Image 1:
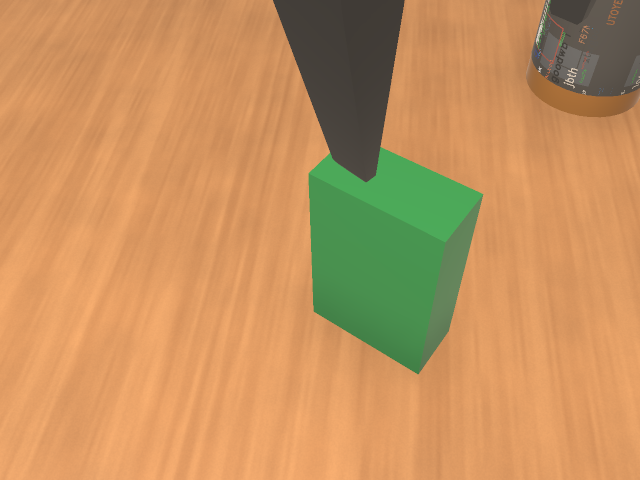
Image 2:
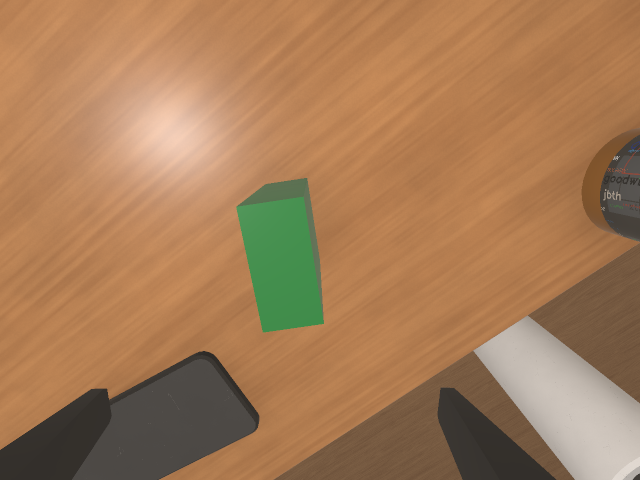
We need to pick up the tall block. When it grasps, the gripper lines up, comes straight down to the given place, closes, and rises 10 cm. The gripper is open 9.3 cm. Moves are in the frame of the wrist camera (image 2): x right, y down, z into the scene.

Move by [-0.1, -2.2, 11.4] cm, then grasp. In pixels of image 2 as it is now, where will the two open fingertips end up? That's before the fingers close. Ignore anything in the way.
[220, 278] and [373, 279]

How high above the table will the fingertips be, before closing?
2.3 cm

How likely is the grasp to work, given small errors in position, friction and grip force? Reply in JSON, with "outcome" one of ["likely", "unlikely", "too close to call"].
{"outcome": "likely"}
